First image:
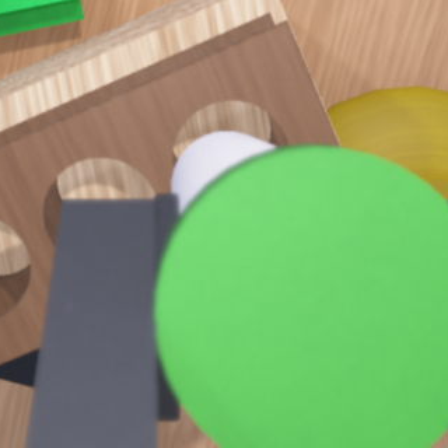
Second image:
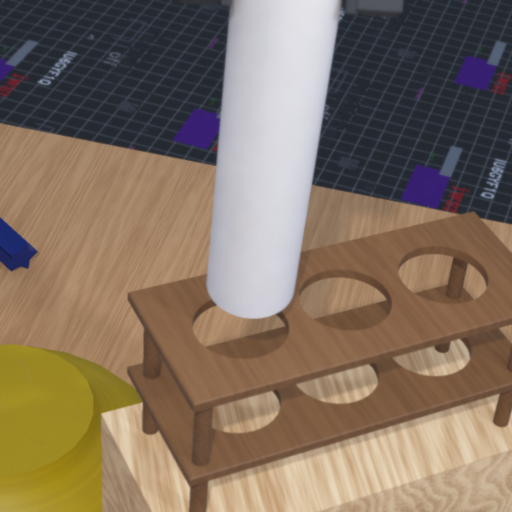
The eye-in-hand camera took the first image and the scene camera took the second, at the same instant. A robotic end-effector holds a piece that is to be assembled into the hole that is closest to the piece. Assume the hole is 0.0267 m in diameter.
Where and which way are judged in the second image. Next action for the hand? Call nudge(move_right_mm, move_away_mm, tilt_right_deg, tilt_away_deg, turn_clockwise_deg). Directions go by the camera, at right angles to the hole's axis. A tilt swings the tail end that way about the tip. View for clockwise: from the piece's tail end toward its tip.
nudge(-1.7, -3.8, -2, 9, 0)
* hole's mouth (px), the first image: (230, 158)
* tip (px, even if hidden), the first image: (226, 186)
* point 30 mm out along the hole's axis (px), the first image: (244, 192)
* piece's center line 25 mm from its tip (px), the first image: (235, 198)
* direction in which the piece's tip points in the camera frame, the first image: [0.03, 0.01, 1.00]
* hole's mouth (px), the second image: (240, 325)
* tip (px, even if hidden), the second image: (250, 286)
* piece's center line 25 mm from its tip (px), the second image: (258, 223)
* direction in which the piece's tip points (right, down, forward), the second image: [-0.12, 0.63, 0.77]
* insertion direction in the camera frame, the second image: [-0.09, 0.75, 0.66]
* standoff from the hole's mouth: 11.0 mm
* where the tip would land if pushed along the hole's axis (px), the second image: (247, 317)
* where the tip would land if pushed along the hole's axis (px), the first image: (222, 173)
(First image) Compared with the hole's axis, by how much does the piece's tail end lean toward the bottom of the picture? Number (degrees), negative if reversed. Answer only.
-9
